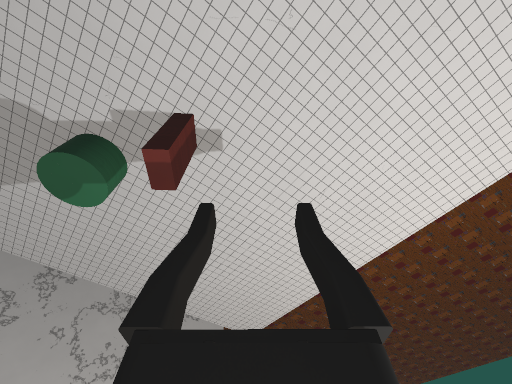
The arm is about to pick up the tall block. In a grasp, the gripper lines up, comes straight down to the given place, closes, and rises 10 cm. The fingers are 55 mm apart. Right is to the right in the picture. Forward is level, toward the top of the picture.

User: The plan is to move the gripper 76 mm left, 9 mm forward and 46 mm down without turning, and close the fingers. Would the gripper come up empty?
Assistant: No

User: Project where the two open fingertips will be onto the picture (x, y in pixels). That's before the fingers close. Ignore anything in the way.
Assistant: (129, 169) and (196, 169)

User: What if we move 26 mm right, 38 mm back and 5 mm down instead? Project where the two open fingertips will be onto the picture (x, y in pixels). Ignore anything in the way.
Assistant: (253, 246) and (322, 246)

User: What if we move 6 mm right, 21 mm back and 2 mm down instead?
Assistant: (227, 235) and (301, 234)
